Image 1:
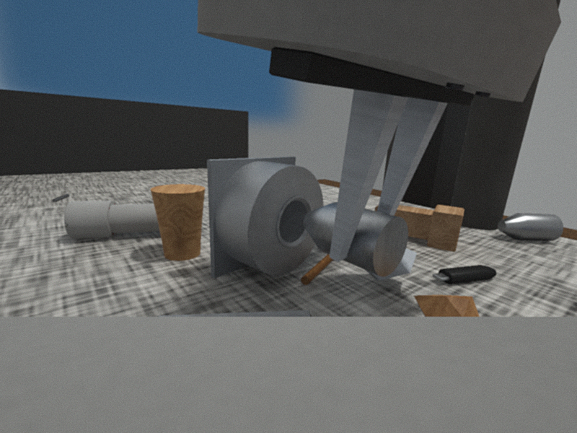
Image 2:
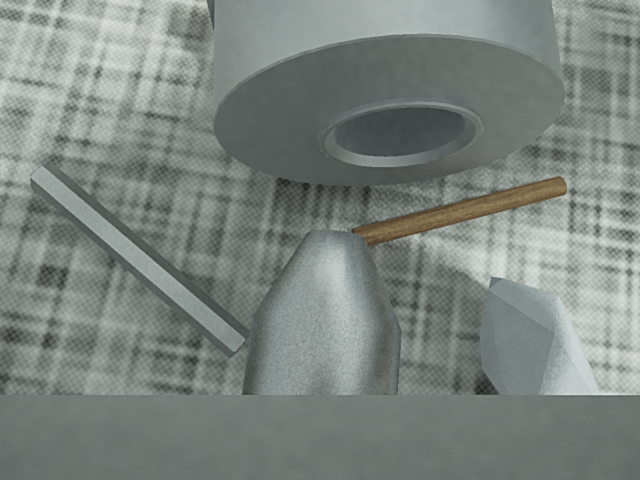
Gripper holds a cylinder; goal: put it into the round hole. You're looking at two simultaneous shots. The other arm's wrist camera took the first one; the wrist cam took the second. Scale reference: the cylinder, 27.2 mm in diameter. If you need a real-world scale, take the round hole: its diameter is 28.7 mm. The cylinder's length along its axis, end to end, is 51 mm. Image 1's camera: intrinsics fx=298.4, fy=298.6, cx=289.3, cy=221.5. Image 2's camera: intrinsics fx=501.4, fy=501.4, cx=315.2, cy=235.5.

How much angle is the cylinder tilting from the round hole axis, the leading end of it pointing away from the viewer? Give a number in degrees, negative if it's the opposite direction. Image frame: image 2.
2

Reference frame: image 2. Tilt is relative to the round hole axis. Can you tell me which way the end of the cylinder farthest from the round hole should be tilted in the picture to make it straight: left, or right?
Right

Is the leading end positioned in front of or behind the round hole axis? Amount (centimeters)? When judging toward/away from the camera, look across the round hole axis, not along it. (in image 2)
1.22 cm in front

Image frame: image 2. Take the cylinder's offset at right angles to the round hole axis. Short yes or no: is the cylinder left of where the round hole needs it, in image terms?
Yes

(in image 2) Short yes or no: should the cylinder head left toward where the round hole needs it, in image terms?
No

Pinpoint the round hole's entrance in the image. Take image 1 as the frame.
[296, 222]

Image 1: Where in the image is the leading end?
[310, 220]

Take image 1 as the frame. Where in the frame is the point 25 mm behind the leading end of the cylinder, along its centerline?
[345, 232]

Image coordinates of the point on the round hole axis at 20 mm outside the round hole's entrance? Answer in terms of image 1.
[321, 229]

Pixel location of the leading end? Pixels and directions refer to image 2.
[335, 237]

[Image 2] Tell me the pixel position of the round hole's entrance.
[398, 141]

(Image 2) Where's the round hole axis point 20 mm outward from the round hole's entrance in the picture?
[404, 229]

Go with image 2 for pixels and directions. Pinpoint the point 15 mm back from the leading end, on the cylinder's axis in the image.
[327, 316]

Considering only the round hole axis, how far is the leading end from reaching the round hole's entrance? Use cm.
2.34 cm

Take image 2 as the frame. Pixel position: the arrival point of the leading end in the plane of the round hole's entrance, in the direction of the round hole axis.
[331, 122]

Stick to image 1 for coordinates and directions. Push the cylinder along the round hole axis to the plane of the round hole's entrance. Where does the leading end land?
[280, 212]

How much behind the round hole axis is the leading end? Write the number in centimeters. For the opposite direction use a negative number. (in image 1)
-1.81

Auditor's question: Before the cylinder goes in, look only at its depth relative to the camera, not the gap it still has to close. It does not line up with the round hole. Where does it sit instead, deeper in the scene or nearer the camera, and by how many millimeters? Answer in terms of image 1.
Nearer the camera, 18.1 mm
